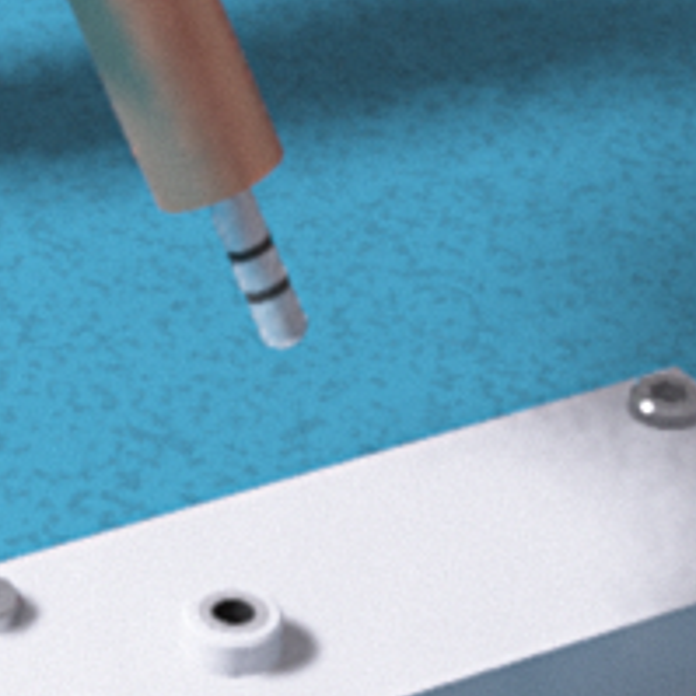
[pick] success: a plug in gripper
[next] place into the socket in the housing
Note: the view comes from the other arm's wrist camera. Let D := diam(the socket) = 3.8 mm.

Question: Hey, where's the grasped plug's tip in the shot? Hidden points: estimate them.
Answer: (289, 339)

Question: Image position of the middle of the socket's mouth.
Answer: (233, 612)

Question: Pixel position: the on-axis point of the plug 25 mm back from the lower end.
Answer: (163, 45)

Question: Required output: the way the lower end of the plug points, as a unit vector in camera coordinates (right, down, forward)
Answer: [0.45, 0.81, 0.39]

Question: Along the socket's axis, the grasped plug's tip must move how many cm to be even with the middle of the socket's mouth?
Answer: 2.75 cm

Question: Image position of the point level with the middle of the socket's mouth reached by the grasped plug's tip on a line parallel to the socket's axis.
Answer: (261, 621)

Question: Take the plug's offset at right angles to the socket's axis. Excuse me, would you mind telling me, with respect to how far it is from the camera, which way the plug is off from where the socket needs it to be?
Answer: Too near the camera

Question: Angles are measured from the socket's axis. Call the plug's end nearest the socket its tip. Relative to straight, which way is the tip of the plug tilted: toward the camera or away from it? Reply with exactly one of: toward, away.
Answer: toward

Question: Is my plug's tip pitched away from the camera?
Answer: No.

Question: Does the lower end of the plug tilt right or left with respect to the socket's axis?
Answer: Right

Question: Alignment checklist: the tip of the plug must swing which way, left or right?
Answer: left
